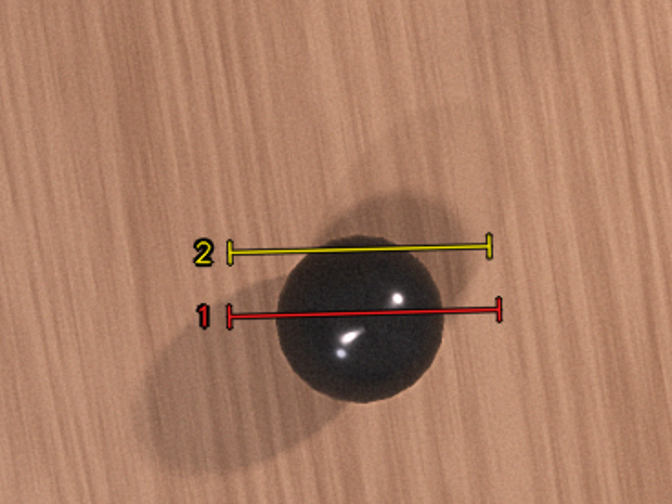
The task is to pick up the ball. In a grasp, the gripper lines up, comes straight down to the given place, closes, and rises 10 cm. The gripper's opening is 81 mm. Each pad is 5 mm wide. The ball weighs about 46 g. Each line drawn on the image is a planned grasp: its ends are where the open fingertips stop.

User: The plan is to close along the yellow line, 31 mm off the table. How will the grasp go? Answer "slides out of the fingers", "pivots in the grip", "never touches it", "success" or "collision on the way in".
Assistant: slides out of the fingers
